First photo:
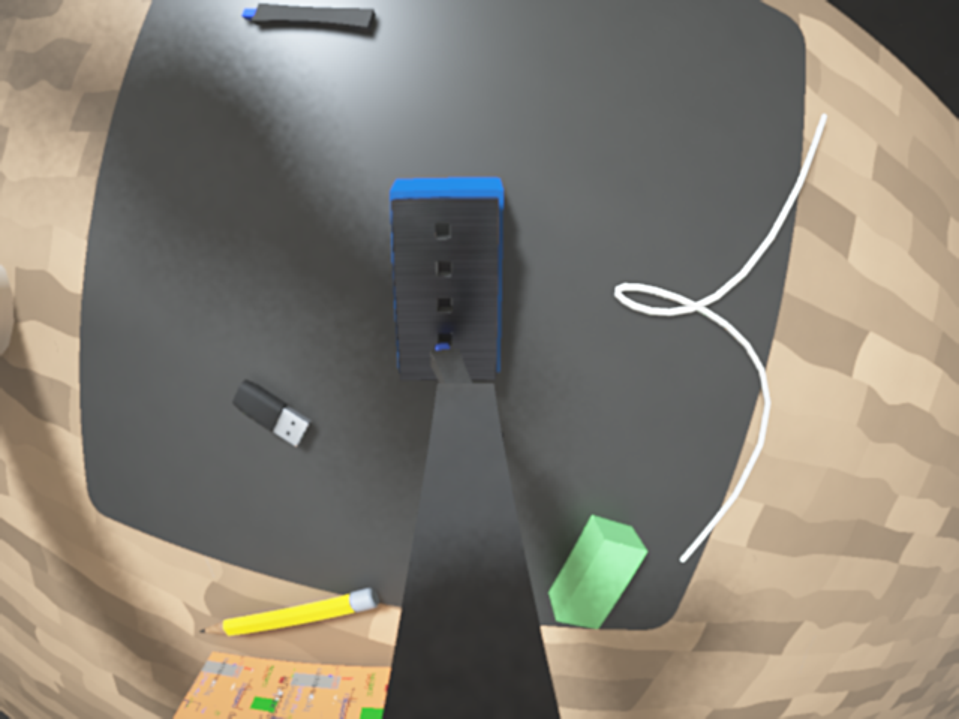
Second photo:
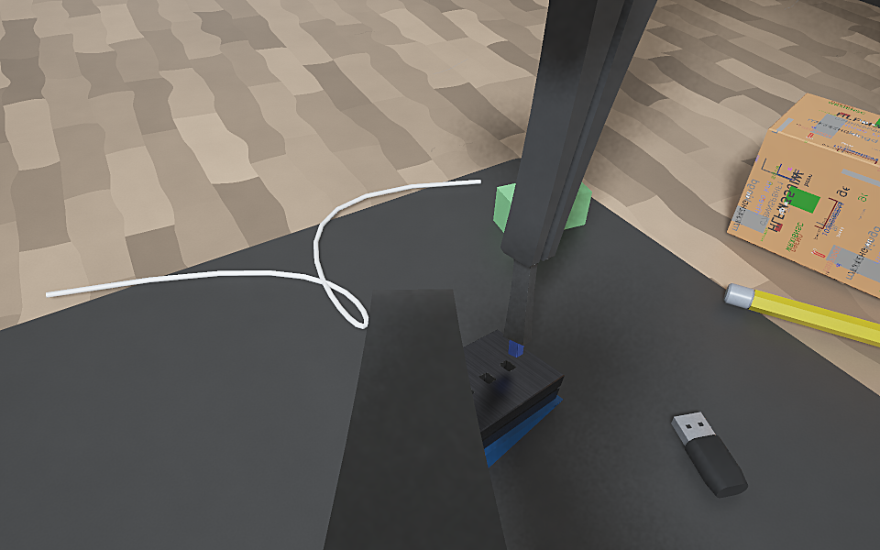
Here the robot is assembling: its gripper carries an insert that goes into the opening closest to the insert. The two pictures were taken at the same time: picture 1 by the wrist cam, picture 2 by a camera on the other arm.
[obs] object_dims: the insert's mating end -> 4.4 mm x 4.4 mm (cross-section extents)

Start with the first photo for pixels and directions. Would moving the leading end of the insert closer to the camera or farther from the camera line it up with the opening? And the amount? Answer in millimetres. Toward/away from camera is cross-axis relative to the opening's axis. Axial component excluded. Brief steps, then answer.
The first photo: tip at (441, 349), opening at (445, 340)
The second photo: tip at (515, 353), opening at (507, 365)
Let g be the gap along the axis, d the offset away from the first photo's camera, and s the offset to the right in the first photo
s ≈ -0.8 mm
In the first photo it looks 3.4 mm out along the axis: 0.35 g + 0.94 d + 0.01 s = 3.4
In the second photo it looks 5.4 mm out along the axis: 0.8 g + 0.49 d + 0.34 s = 5.4
Solving: g = 6.3 mm, d = 1.3 mm
Answer: closer, 1.3 mm
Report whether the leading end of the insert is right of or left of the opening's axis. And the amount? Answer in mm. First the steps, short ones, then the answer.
Tip at (441, 349), opening at (445, 340)
Gap along the axis ≈ 6.2 mm
Pushed straight in, it lands at (442, 343)
Its miss has a component of 2.1 px left
Scale that way ≈ 2.79 px/mm
Offset = 2.1 / 2.79 = 0.8 mm
Answer: left, 0.8 mm
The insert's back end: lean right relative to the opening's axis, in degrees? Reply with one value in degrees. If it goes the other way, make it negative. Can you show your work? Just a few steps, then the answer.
Tip at (441, 349)
20 mm back along its center line: (451, 372)
If it were straight, that would be at (439, 373)
The difference has a component of 12.5 px right
At about 3.25 px/mm, that's 12.5 / 3.25 = 3.8 mm
Its back end leans asin(3.8 / 20) = 11° that way, so its tip points left
Answer: +11
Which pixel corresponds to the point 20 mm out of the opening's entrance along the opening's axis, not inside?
(442, 362)
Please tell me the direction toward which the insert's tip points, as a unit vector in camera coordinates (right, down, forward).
[-0.22, -0.38, 0.90]
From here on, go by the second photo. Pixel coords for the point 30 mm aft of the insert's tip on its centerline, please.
(523, 285)
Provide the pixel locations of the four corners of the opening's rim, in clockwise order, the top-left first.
(499, 364), (506, 360), (516, 367), (509, 371)
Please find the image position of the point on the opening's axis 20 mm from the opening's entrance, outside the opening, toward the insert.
(520, 325)
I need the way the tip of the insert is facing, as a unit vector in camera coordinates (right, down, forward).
[-0.05, 0.91, 0.40]
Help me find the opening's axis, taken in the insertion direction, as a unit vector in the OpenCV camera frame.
[-0.19, 0.84, 0.51]
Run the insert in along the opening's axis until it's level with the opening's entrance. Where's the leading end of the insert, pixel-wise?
(511, 366)
